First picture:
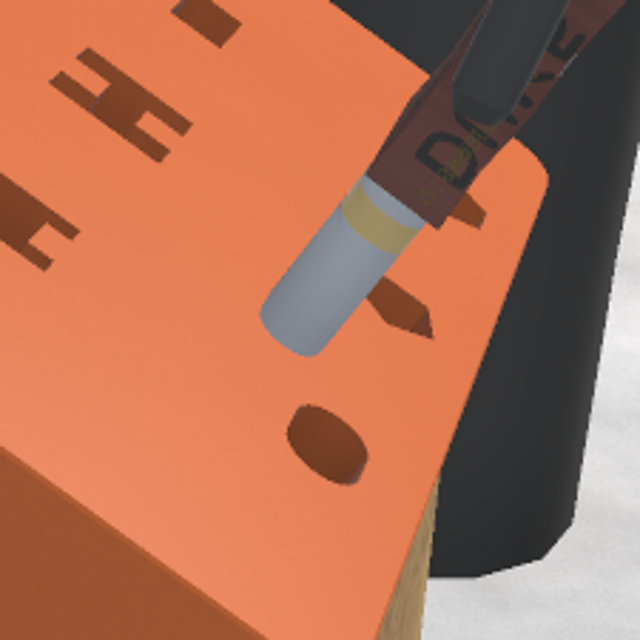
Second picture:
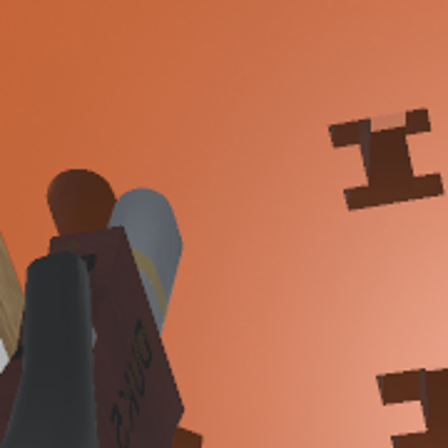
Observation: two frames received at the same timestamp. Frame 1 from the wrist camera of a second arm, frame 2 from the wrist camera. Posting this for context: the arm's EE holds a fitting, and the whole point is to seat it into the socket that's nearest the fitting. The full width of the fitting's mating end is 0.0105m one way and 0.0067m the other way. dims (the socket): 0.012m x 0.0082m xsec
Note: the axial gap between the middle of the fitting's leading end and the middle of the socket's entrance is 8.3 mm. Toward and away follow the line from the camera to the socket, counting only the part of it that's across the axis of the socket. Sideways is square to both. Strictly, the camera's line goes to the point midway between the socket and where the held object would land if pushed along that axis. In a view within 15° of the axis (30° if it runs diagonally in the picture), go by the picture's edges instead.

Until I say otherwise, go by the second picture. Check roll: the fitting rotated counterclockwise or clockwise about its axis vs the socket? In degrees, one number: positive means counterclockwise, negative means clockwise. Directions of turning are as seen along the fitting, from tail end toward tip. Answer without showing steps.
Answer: 0
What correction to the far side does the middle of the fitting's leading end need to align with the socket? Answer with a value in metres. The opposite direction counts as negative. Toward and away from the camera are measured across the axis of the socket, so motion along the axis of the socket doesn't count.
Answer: 0.006
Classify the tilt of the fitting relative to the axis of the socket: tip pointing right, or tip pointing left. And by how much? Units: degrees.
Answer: 0 degrees
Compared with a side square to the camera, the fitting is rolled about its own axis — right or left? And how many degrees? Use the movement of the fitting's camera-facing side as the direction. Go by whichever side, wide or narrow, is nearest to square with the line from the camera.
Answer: Left, 30 degrees
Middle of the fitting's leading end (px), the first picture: (293, 324)
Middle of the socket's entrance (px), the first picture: (327, 444)
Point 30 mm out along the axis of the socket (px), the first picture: (525, 200)
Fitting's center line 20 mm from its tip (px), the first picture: (427, 156)
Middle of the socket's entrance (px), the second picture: (85, 213)
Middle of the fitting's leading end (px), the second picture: (149, 226)
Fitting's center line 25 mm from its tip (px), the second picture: (110, 360)
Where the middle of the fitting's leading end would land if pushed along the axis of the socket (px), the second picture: (159, 190)
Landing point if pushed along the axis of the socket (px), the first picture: (242, 389)
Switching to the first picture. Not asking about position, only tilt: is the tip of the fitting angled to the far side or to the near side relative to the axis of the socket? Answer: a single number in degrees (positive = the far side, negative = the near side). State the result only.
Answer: -1
